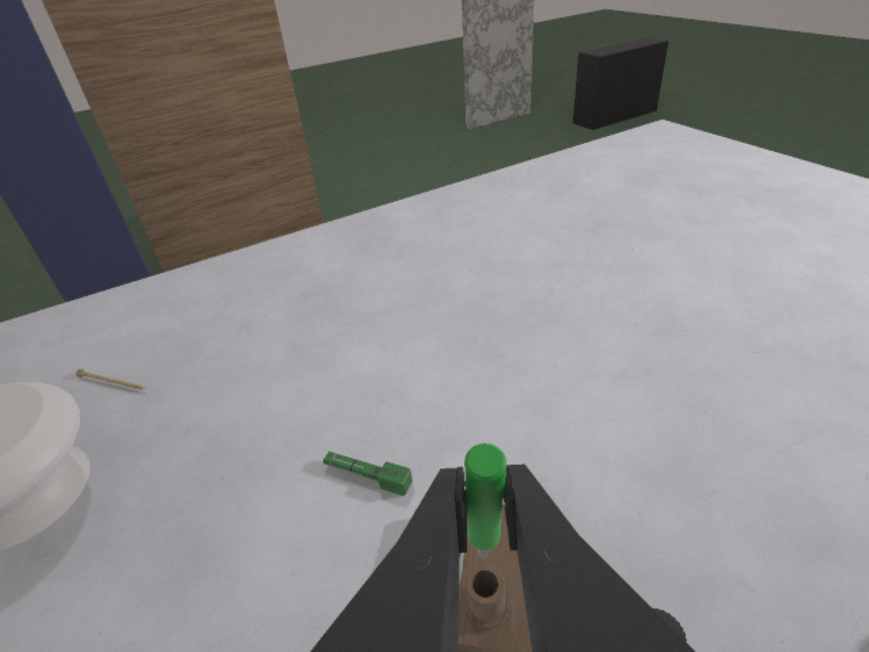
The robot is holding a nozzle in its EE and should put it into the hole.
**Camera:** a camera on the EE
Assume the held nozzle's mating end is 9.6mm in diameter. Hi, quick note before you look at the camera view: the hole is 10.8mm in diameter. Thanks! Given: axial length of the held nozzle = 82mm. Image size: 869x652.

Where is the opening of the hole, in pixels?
(485, 583)
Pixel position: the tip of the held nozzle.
(482, 557)
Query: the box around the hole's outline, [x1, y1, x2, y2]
[472, 570, 498, 597]
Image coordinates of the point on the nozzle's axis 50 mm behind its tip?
(484, 505)
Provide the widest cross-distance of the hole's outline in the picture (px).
28 px
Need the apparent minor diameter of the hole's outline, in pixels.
26 px
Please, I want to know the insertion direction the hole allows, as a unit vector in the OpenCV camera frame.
[0.10, 0.67, 0.73]
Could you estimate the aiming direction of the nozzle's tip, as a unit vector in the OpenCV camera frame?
[0.06, 0.66, 0.75]
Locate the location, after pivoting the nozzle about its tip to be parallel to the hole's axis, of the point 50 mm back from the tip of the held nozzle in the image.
(477, 503)
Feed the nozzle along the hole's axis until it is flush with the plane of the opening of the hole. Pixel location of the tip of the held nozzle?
(484, 570)
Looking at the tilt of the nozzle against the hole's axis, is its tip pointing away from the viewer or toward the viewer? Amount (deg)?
Away, 1°
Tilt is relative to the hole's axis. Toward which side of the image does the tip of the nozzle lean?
Left
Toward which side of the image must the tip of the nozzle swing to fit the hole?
Right
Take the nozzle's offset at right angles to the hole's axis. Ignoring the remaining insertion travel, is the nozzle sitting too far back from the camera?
Yes.
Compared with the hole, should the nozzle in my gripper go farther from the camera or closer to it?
It should go closer to the camera.
